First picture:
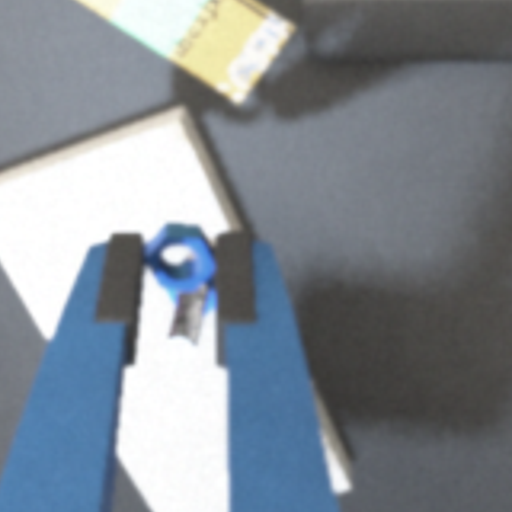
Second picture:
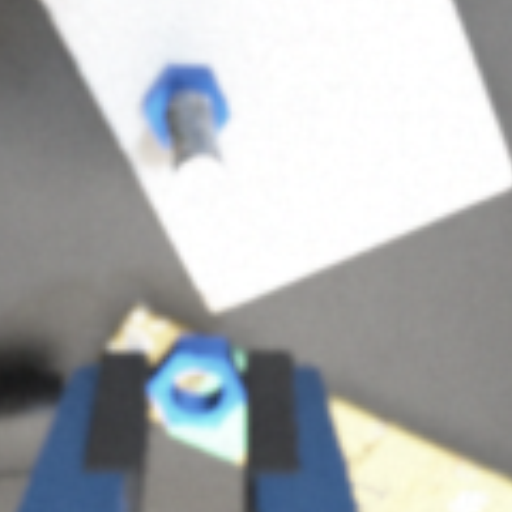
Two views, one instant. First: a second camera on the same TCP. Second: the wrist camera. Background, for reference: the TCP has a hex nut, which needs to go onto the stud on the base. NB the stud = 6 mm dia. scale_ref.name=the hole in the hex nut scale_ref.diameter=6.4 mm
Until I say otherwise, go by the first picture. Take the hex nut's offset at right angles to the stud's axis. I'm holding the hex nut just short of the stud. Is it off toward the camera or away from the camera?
It's off toward the camera.
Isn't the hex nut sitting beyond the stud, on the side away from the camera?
No
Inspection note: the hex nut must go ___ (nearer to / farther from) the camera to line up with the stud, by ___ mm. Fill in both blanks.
Farther from, 23 mm
